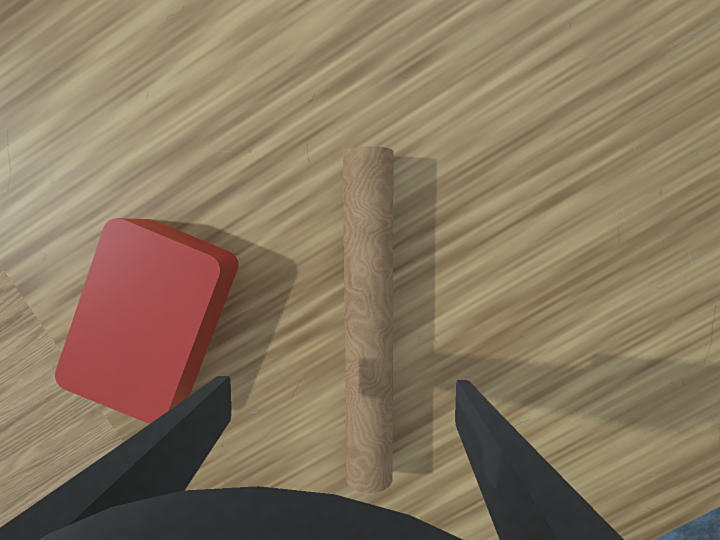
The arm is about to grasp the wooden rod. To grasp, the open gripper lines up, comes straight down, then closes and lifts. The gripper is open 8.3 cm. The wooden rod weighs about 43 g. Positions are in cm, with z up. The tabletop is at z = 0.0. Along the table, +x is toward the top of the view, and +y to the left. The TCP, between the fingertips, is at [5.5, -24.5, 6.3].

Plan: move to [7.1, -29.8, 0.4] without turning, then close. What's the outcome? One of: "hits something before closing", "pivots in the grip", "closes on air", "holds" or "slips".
hits something before closing

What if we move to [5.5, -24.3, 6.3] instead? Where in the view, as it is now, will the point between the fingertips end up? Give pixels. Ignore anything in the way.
[336, 399]

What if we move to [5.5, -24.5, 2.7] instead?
[347, 365]
